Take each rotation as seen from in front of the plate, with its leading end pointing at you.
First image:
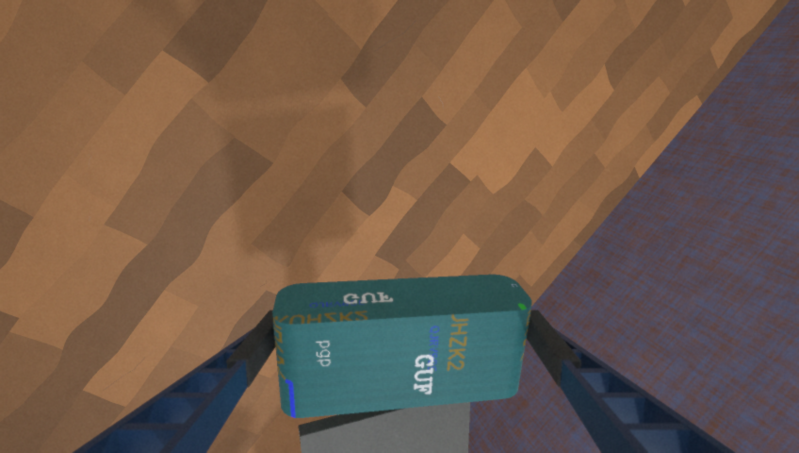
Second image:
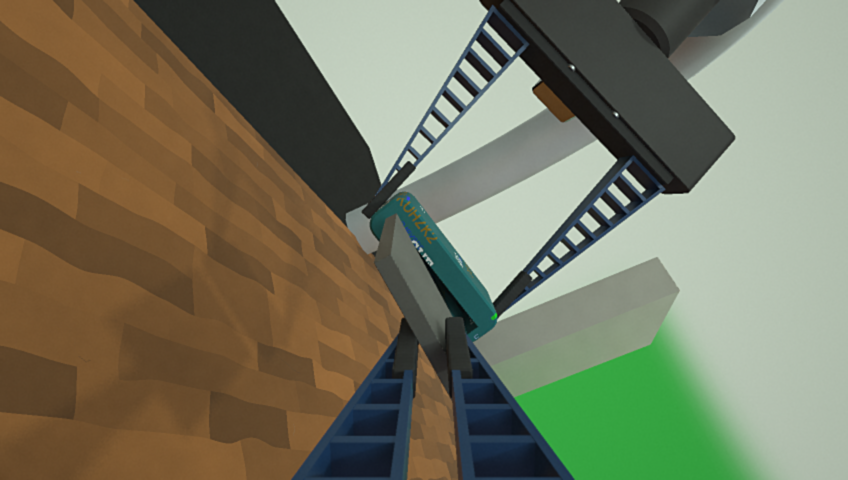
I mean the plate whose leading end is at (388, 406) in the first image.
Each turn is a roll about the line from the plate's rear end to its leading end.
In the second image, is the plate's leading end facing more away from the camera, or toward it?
Away
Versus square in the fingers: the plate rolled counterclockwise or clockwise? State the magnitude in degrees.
27 deg clockwise
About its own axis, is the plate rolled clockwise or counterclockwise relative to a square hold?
Clockwise
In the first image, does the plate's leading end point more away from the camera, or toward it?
Toward
